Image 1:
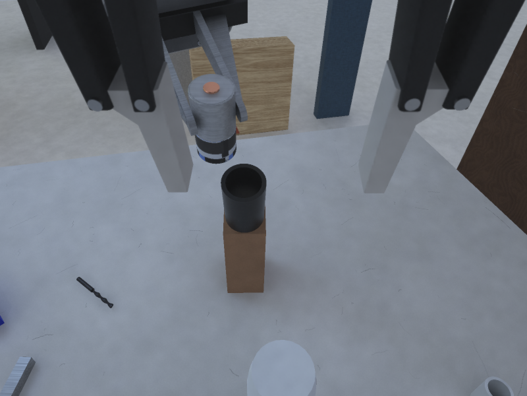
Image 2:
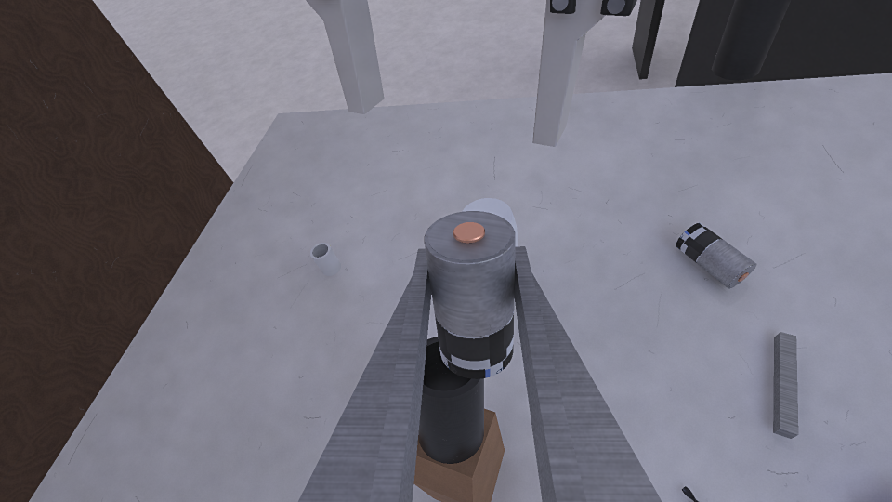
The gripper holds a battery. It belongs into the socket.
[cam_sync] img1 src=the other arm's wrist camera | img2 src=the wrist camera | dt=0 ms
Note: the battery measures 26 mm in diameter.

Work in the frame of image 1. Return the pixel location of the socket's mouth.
(243, 182)

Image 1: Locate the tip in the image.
(216, 148)

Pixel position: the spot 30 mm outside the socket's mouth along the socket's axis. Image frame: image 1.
(243, 156)

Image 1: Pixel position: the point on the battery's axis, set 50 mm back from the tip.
(211, 88)

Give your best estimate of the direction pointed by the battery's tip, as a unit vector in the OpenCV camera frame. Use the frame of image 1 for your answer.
[-0.05, 0.54, 0.84]

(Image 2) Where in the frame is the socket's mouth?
(445, 364)

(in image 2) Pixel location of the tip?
(476, 348)

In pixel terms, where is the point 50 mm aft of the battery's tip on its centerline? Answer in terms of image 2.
(469, 234)

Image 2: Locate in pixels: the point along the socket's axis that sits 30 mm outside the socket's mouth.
(441, 313)

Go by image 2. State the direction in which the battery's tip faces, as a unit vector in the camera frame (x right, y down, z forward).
[0.09, 0.79, 0.60]

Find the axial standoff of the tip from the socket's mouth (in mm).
26.6 mm

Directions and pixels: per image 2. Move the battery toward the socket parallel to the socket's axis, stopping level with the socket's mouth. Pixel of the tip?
(477, 394)

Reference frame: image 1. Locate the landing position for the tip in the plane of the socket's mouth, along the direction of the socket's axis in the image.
(219, 171)

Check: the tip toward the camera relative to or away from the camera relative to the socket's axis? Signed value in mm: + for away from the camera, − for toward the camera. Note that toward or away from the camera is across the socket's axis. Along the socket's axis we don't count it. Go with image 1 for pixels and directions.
10.7

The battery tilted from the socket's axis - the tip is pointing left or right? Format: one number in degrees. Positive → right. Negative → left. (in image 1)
-1.3

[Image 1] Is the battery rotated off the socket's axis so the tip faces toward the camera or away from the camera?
Toward

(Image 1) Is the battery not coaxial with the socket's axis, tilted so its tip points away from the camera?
No

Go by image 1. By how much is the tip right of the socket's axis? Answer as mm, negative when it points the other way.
-16.6

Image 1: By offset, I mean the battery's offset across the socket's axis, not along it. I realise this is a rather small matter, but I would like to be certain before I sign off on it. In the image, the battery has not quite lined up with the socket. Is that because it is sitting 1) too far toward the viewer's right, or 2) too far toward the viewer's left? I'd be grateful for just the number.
2

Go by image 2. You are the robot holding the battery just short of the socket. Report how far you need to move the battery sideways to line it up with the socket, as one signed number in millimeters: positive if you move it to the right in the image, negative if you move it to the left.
-12.4 mm

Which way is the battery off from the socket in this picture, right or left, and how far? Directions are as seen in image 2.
Right, 12.4 mm

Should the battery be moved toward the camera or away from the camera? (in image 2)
away from the camera

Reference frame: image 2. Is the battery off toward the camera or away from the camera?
toward the camera
